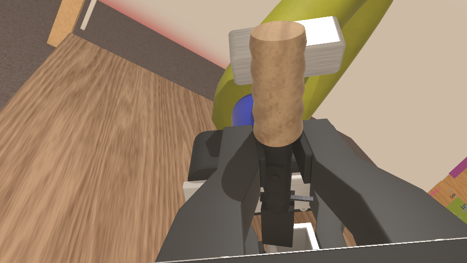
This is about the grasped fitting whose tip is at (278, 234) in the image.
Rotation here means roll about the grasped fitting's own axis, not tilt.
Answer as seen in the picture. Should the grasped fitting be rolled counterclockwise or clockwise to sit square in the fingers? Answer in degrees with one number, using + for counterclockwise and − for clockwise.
14

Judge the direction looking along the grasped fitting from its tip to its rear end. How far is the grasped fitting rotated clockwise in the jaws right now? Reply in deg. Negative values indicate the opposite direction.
-14
